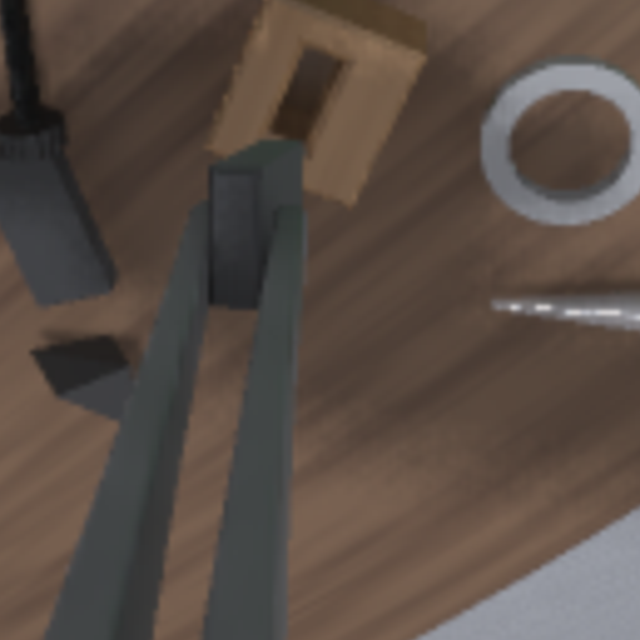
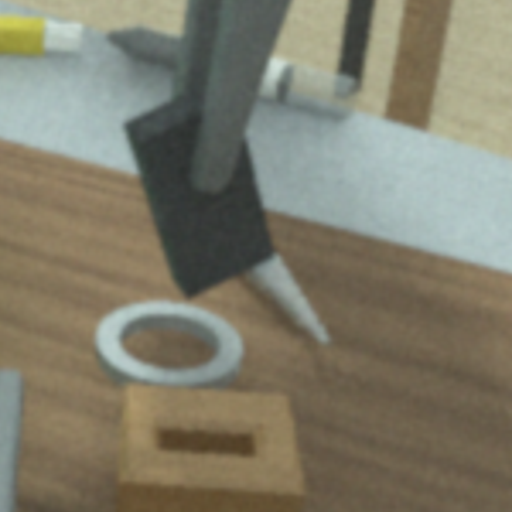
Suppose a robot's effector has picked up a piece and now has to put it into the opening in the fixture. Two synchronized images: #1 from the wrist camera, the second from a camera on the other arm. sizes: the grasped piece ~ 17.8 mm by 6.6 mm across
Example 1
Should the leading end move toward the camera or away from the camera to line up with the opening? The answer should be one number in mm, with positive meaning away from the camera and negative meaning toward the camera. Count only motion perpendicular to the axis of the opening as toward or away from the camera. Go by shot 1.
+0.8

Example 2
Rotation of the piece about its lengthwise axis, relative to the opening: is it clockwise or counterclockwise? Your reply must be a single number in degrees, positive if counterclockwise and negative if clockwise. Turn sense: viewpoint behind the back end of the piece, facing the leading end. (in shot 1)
+23.1

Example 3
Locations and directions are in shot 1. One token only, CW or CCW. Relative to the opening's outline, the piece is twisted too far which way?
CCW

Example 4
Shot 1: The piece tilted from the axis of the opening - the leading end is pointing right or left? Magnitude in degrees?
Right, 7.6 degrees

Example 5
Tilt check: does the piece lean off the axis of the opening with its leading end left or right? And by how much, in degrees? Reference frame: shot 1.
Right, 7.6 degrees

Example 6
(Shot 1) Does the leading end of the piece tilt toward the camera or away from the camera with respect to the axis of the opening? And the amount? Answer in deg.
Away, 20.3 degrees

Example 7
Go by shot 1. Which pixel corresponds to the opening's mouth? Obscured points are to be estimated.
x=304, y=100

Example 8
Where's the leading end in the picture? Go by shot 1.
x=282, y=198

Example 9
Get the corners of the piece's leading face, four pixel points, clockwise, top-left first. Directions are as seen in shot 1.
x=266, y=144, x=299, y=146, x=297, y=251, x=264, y=250

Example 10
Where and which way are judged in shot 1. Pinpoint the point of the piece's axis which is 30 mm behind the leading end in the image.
x=243, y=231

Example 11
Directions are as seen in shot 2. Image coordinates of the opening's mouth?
x=208, y=436

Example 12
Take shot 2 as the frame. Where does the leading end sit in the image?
x=224, y=272

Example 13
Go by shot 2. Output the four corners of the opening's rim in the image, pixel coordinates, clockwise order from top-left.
x=160, y=421, x=254, y=428, x=258, y=452, x=160, y=445

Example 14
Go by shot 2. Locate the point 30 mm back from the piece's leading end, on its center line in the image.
x=187, y=138

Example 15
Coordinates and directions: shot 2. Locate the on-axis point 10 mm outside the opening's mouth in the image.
x=213, y=394

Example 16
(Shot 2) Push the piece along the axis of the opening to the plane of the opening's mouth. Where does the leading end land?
x=204, y=437

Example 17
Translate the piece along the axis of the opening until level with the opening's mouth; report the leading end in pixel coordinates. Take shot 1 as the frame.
x=304, y=96

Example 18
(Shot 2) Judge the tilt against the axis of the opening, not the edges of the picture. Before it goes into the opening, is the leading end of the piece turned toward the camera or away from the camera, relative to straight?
away

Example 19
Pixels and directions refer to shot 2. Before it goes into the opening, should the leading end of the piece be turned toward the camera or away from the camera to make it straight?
toward

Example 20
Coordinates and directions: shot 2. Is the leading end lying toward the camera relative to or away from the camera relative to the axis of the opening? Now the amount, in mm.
Toward, 0.5 mm
